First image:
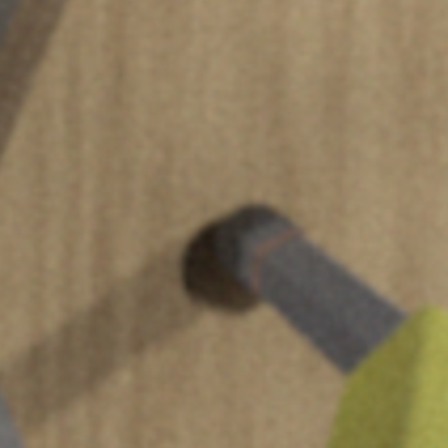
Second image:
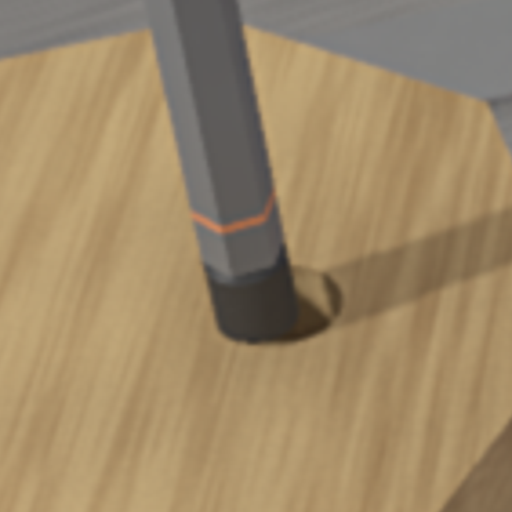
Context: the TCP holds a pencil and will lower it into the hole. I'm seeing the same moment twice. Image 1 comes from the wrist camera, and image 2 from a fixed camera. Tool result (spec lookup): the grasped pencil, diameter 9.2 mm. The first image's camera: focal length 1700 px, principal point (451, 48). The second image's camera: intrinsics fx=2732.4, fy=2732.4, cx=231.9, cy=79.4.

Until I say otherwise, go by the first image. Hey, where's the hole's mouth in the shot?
(230, 267)
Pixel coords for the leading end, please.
(251, 238)
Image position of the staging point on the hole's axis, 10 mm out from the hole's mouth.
(247, 286)
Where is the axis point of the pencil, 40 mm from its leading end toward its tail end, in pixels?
(360, 329)
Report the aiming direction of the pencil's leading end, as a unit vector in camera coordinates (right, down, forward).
[-0.37, -0.12, 0.92]
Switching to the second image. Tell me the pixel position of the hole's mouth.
(287, 303)
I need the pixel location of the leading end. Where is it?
(258, 322)
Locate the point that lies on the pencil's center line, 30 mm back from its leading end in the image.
(212, 100)
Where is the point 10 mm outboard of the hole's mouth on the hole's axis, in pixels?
(277, 235)
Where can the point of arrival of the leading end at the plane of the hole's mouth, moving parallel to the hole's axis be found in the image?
(259, 324)
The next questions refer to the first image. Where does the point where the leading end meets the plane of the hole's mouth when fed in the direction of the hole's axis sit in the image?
(250, 237)
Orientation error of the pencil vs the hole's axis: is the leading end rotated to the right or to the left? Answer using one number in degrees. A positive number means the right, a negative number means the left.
-3
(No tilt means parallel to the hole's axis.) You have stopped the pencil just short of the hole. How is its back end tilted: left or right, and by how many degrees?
Right, 3°
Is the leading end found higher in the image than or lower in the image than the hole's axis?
Higher
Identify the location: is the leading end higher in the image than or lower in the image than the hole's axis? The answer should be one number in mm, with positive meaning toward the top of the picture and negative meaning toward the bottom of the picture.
3
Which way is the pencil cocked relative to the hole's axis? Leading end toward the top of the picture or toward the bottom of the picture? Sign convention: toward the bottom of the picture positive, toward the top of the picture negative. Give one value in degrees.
-2
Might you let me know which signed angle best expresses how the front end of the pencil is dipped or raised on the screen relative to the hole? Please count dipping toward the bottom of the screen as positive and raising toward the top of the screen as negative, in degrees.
-2°
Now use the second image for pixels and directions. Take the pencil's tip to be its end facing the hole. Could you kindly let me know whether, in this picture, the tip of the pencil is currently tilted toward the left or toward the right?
The tip is tilted toward the right.
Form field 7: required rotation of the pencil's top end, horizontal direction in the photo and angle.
Right, 3°
